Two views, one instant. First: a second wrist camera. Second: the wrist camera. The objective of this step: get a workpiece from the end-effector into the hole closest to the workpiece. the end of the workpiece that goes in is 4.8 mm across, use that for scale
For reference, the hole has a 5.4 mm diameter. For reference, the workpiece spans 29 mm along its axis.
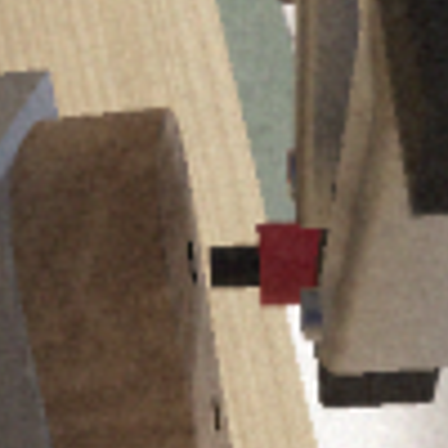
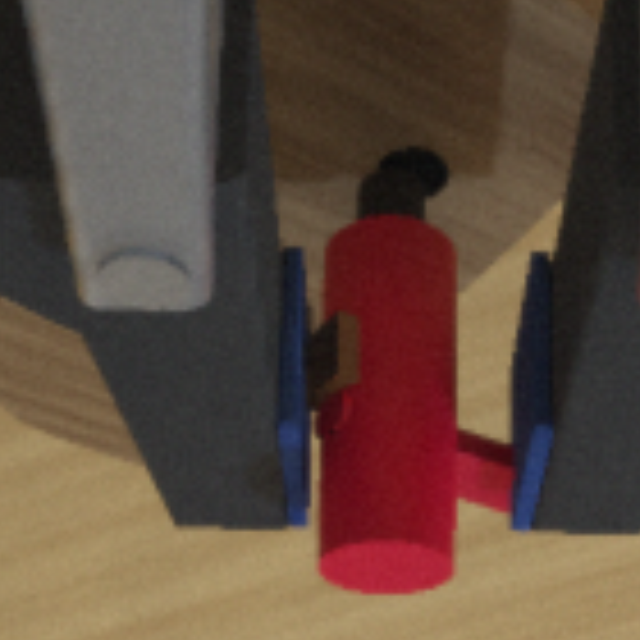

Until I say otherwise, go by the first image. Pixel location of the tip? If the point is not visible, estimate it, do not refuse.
x=209, y=268

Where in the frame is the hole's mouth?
x=192, y=262

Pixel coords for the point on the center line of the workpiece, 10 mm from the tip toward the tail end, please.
x=299, y=263

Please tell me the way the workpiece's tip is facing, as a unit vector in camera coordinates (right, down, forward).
[-0.99, 0.05, -0.13]

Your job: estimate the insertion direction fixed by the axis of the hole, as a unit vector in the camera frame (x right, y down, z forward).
[-0.99, 0.11, -0.04]

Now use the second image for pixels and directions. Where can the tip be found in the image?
x=391, y=189

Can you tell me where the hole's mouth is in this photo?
x=412, y=174

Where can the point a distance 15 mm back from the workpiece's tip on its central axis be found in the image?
x=388, y=377

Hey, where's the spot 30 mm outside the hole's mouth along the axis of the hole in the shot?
x=409, y=536

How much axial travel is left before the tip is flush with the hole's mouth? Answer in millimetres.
2.0 mm

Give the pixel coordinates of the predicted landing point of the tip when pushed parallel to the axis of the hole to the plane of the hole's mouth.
x=391, y=166

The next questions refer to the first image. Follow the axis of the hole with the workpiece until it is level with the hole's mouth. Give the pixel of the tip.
x=191, y=270

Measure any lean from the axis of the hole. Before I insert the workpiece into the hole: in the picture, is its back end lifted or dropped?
Dropped

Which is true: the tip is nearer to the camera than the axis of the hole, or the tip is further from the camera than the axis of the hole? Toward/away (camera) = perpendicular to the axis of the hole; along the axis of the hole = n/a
nearer

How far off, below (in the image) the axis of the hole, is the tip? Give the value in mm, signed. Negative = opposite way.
+0.8

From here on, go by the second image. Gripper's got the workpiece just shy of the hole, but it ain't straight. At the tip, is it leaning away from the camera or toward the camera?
Toward

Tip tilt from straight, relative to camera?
6.2° toward the camera.

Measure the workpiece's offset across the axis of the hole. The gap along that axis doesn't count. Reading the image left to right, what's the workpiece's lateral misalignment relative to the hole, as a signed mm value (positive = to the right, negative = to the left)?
-1.6 mm
